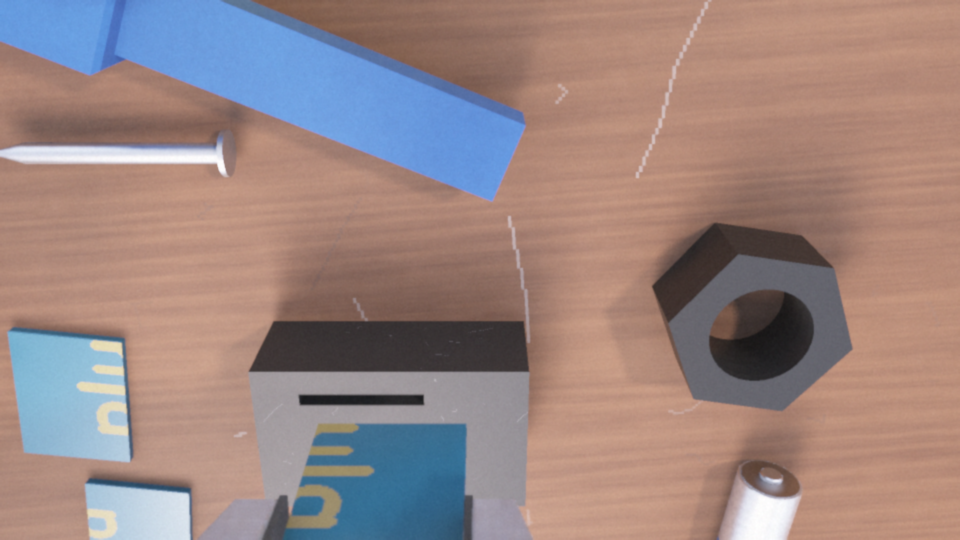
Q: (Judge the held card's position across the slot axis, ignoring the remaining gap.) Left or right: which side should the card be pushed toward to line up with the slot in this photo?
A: left
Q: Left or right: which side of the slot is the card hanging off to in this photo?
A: right
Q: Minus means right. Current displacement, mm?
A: -6.4 mm
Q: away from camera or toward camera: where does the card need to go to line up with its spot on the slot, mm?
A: away from camera, 12.3 mm
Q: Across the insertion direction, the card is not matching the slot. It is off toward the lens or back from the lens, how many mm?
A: Toward the lens, 12.3 mm.
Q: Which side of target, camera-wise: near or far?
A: Near.
